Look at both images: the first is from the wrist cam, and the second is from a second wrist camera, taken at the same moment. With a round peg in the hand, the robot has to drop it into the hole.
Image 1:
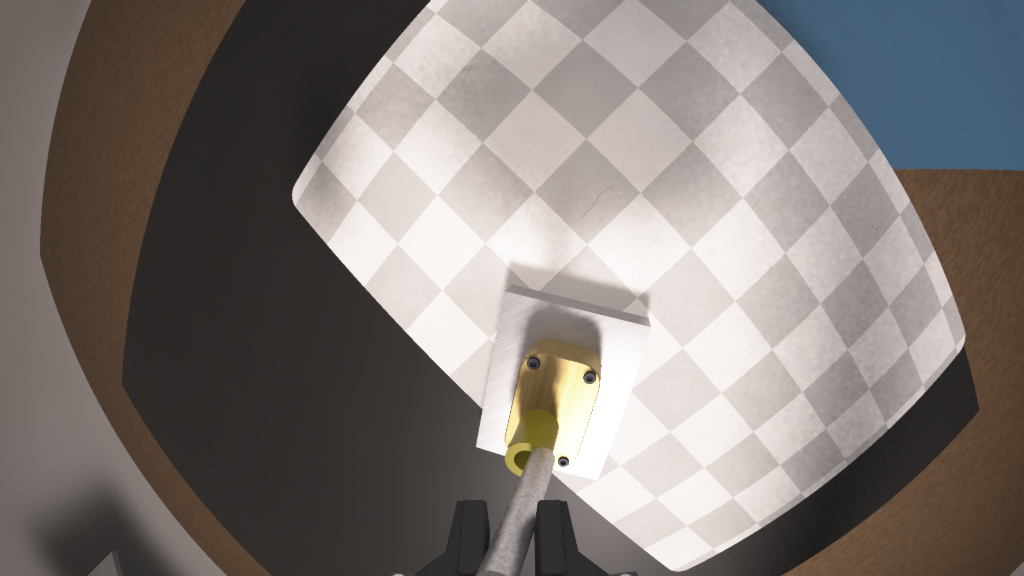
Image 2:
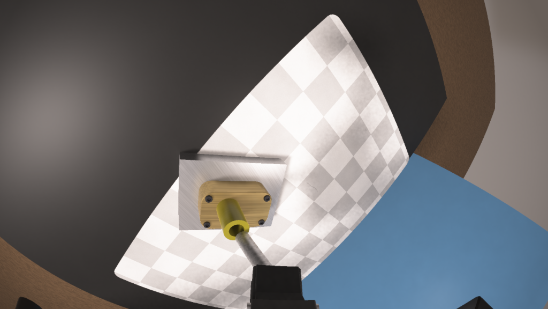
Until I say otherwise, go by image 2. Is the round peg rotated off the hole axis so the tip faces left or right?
Left
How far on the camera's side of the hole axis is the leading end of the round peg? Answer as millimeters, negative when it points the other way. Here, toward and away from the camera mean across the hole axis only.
-6.7
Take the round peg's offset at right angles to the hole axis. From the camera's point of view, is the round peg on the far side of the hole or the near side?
The far side
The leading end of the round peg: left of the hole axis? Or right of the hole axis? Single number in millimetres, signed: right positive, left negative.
1.7
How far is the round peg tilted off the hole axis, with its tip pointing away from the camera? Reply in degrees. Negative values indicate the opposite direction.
-2
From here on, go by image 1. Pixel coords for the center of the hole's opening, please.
[527, 461]
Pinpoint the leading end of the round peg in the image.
[542, 458]
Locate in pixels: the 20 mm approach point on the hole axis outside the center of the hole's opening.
[515, 493]
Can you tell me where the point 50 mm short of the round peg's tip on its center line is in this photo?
[513, 537]
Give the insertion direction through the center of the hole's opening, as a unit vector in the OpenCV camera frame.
[0.23, -0.23, 0.94]
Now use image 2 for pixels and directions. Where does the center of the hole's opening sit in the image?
[236, 230]
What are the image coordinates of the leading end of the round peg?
[241, 237]
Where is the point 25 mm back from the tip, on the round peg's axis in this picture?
[259, 261]
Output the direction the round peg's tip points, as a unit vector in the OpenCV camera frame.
[-0.52, -0.35, 0.78]
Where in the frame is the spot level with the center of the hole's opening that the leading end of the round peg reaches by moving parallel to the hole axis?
[241, 236]
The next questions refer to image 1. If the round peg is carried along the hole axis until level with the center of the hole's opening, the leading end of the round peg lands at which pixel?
[542, 457]
